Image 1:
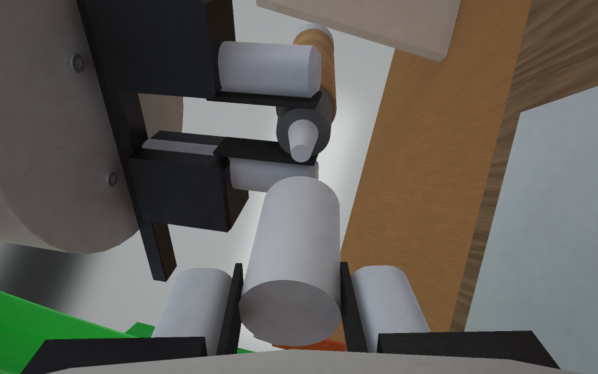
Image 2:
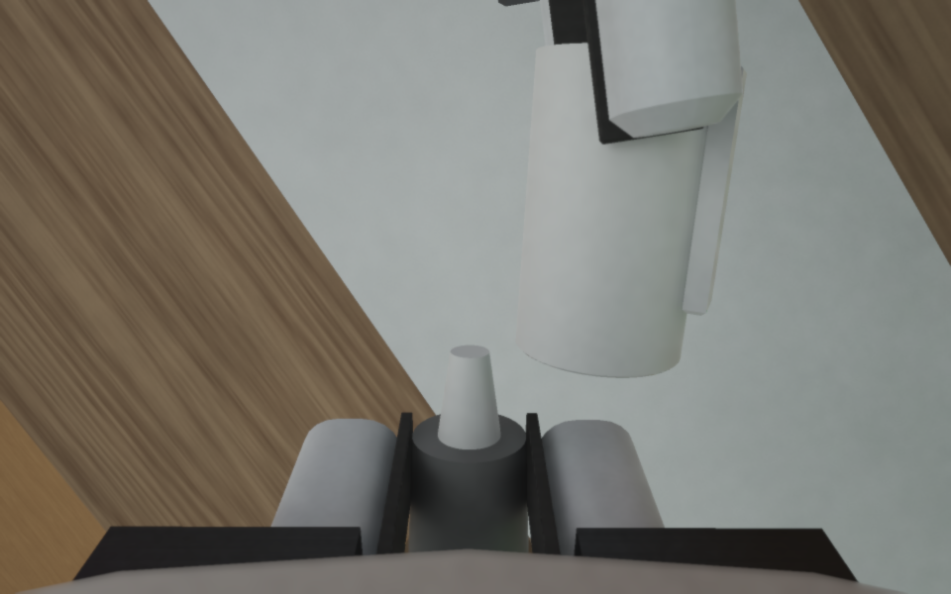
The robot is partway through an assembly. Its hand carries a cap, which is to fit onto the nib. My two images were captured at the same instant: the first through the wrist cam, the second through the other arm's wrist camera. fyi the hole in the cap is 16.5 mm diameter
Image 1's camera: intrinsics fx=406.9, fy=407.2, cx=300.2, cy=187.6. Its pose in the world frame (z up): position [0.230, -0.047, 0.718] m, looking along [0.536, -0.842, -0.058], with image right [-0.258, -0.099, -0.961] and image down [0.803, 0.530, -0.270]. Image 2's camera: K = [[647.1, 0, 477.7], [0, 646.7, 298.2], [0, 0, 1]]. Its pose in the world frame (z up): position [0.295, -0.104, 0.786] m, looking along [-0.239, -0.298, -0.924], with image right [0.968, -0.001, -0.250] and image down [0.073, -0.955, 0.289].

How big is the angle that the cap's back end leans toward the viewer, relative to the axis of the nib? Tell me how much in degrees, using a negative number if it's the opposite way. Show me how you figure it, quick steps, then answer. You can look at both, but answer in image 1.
If it were straight, the cap would be seen about 36° from end-on
It's seen about 38° from end-on
Its back end leans 38 - 36 = 2° away from the viewer, so its leading end points toward the viewer
=> -2
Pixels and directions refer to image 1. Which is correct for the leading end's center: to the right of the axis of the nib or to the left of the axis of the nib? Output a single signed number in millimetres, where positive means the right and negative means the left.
1.5
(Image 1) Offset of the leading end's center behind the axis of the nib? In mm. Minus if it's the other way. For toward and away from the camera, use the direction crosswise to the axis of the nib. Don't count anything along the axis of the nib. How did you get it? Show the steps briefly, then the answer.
Image 1: leading end at (301, 207), nib at (300, 153)
Image 2: leading end at (596, 347), nib at (469, 351)
Let g be the gap along the axis, d the offset away from image 1's camera, and s the offset to the right in image 1
s ≈ 1.5 mm
In image 1 it looks 13.8 mm out along the axis: 0.47 g + 0.88 d - 0.01 s = 13.8
In image 2 it looks 0.6 mm out along the axis: 0.94 g - 0.03 d + 0.33 s = 0.6
Solving: g = 0.6 mm, d = 15.4 mm
=> 15.4
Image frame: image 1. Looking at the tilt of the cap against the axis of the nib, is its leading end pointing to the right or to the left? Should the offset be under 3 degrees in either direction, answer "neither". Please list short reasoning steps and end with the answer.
Leading end at (301, 207)
30 mm back along its center line: (290, 299)
If it were straight, that would be at (293, 295)
The difference has a component of 2.2 px to the left
At about 5.04 px/mm, that's 2.2 / 5.04 = 0.4 mm
Its back end leans asin(0.4 / 30) = 1° that way, so its leading end points to the right
=> neither
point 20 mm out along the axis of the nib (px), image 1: (295, 200)
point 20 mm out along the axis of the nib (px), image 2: (471, 185)
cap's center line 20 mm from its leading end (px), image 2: (613, 182)
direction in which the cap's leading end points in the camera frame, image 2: [-0.05, 0.96, 0.27]
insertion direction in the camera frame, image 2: [-0.01, 0.97, 0.26]
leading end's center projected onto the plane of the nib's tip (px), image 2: (595, 351)
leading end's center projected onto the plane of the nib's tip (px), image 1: (301, 206)
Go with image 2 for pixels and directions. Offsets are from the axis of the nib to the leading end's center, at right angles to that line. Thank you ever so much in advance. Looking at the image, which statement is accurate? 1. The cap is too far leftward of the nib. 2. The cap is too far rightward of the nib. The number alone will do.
2
